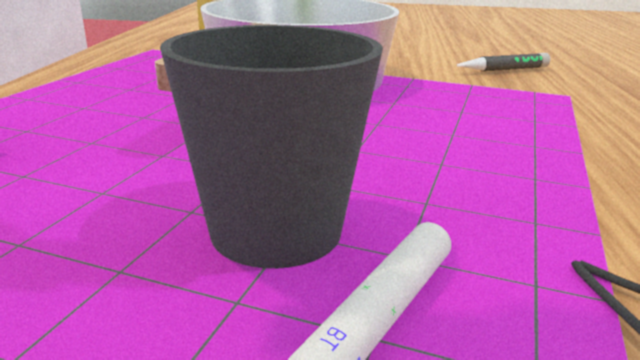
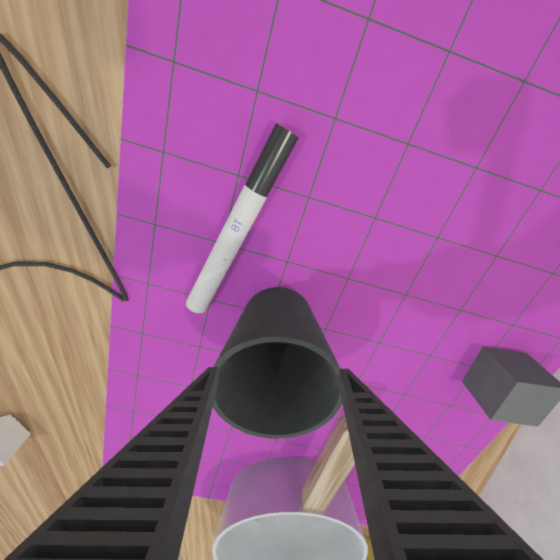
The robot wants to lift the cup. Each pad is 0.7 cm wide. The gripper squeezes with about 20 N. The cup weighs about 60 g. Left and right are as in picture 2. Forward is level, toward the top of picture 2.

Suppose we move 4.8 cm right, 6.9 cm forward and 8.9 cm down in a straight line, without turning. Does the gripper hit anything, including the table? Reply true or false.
false
